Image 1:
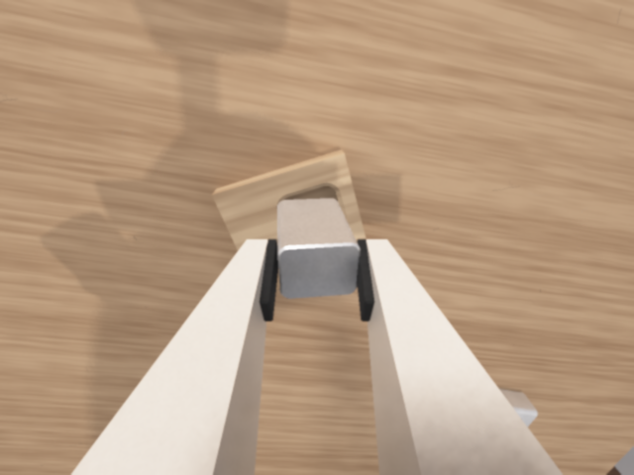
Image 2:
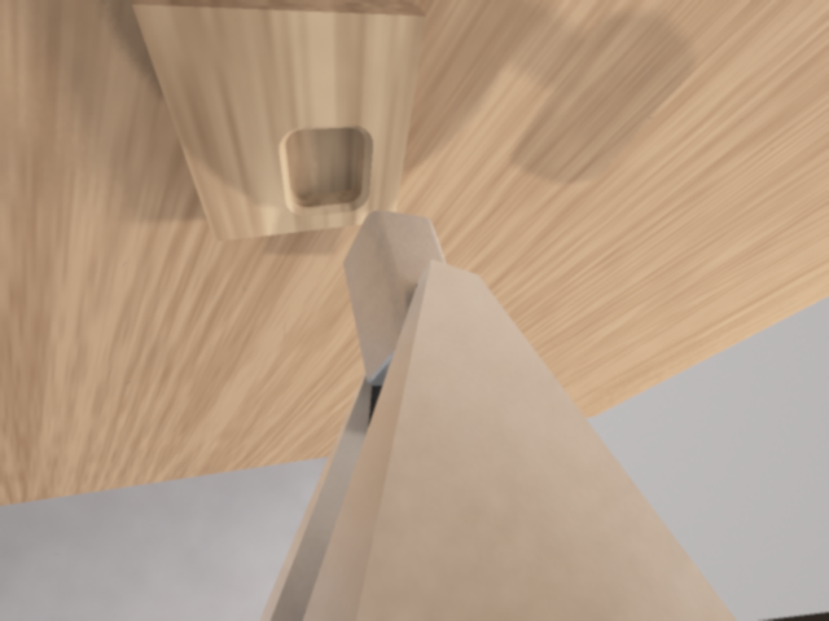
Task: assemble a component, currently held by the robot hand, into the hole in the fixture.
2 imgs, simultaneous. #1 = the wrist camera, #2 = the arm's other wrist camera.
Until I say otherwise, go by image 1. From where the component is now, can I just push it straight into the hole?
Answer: Not yet. Swing the component's back end 3° left and 3° closer to the camera, pivoting on its tip. Roll it 17° counterclockwise, as seen from its back end. Shift the component 2.0 mm right and 8.4 mm farther from the camera. Then push it straight in.
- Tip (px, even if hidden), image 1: [308, 220]
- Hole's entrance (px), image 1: [312, 213]
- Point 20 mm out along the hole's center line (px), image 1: [314, 231]
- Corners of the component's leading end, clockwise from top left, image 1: [278, 201], [337, 198], [335, 238], [280, 241]
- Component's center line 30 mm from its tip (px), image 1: [318, 265]
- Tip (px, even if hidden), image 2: [385, 242]
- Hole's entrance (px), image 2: [328, 174]
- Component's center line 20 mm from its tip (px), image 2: [404, 309]
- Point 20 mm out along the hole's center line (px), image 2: [344, 225]
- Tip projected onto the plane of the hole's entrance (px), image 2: [358, 171]
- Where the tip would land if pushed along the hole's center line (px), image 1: [306, 196]
